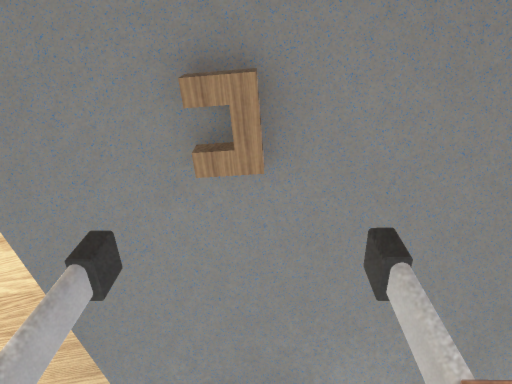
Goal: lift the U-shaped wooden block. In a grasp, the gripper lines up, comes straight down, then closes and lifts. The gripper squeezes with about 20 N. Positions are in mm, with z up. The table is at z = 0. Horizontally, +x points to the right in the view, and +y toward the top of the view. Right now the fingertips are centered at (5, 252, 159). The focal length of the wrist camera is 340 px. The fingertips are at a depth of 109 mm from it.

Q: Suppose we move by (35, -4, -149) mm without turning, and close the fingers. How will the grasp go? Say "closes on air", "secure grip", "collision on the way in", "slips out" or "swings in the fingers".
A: collision on the way in

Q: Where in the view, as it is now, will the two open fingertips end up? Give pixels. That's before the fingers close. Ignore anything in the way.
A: (249, 129) and (360, 127)
